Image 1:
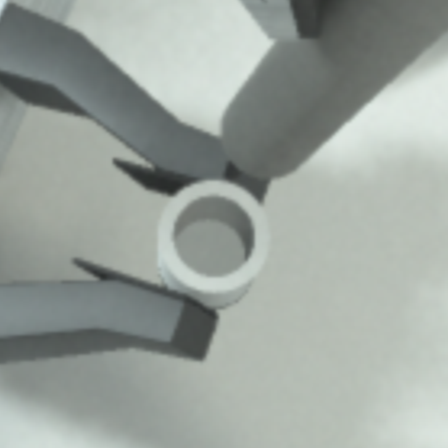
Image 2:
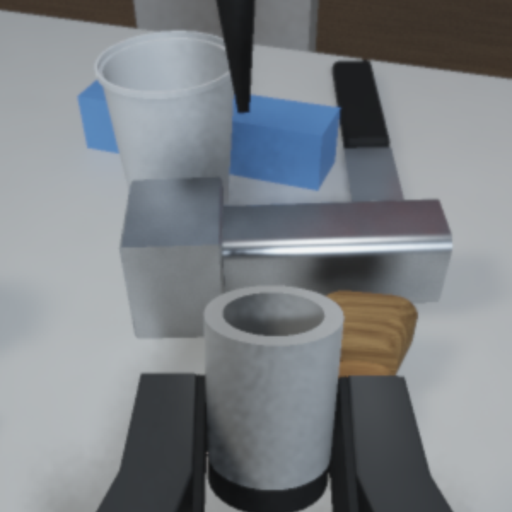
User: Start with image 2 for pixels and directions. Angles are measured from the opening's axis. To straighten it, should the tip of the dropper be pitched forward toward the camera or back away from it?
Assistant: The tip should be pitched back away from the camera.

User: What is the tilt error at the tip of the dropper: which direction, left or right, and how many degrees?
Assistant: Right, 5°

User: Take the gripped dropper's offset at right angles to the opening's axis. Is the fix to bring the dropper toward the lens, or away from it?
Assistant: Away from the lens, 1.1 mm.

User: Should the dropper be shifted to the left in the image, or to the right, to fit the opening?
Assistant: It should be shifted to the right.

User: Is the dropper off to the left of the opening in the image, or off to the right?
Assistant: It's off to the left.

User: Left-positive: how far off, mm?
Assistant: 4.8 mm
